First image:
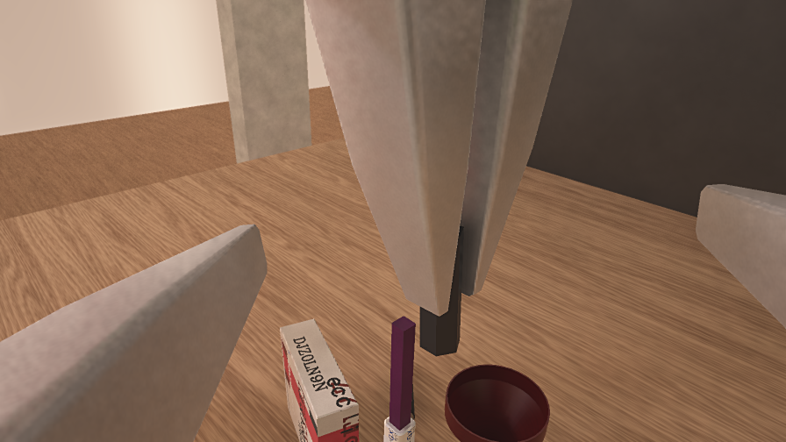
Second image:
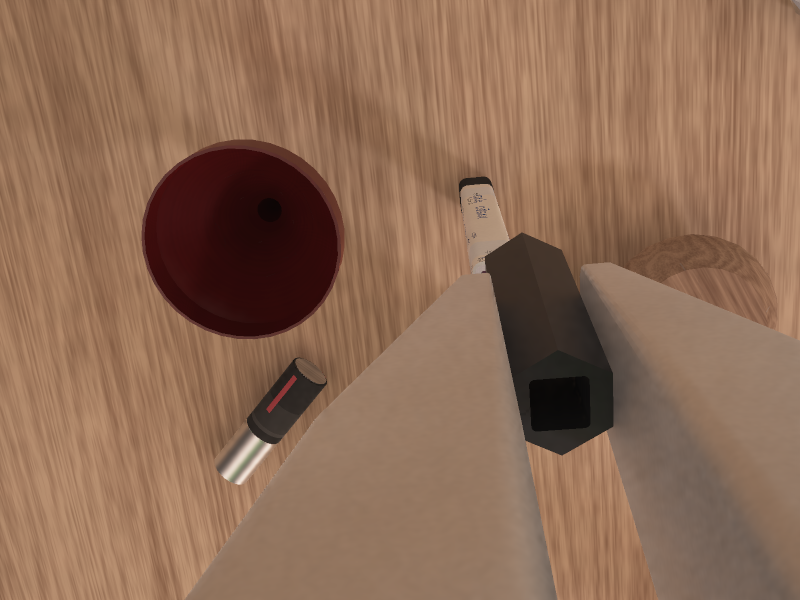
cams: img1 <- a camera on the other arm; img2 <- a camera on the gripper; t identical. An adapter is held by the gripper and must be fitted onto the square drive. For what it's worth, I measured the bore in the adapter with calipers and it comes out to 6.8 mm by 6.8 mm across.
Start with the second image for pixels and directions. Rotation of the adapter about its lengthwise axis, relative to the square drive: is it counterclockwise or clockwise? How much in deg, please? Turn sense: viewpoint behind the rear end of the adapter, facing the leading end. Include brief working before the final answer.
Across its leading end, its midline runs from (486, 276) to (562, 269)
Matched to the square drive, that would run from (486, 276) to (562, 269)
So it's rolled about 0°
Answer: 0 deg

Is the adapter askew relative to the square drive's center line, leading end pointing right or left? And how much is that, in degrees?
right, 1 deg

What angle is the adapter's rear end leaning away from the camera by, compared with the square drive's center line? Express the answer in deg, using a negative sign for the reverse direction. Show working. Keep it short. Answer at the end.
Leading end at (523, 273)
30 mm back along its center line: (547, 359)
If it were straight, that would be at (548, 343)
The difference has a component of 15.5 px away from the camera
At about 7.39 px/mm, that's 15.5 / 7.39 = 2.1 mm
Its rear end leans asin(2.1 / 30) = 4° that way, so its leading end points toward the camera
Answer: 4

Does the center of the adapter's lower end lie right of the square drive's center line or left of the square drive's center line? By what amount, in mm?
right, 5.3 mm

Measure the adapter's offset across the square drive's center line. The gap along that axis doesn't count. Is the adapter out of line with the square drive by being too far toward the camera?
Yes

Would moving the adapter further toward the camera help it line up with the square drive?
No
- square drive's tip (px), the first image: (403, 323)
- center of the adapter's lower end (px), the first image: (440, 343)
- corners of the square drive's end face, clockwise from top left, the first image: (391, 323), (403, 315), (416, 323), (403, 331)
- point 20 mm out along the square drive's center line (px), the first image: (405, 276)
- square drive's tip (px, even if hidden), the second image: (517, 373)
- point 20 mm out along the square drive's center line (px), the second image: (530, 428)
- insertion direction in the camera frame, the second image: [0.04, -0.32, 0.95]
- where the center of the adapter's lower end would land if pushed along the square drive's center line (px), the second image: (521, 266)
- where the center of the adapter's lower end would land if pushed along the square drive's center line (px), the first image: (439, 351)

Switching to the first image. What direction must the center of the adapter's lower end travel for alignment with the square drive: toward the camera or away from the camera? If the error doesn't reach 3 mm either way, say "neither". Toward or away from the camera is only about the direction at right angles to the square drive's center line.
away
